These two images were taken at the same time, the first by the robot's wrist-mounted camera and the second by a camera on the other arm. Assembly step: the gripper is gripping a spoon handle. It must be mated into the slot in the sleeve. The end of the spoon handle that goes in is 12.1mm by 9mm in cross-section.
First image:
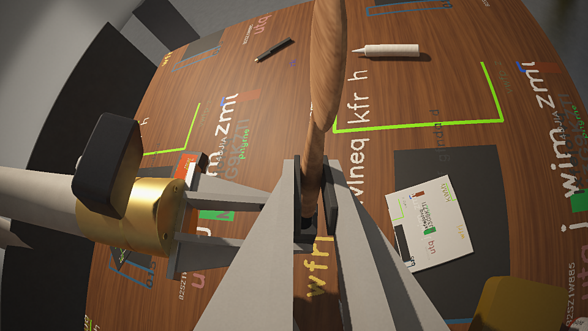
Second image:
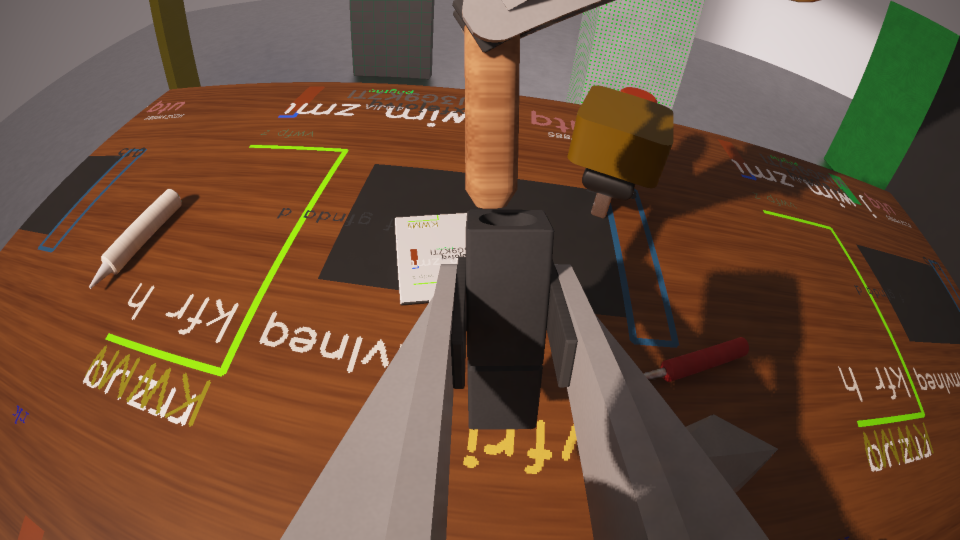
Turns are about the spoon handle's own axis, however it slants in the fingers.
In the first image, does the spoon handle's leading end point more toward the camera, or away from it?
away
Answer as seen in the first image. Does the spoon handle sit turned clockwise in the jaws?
no
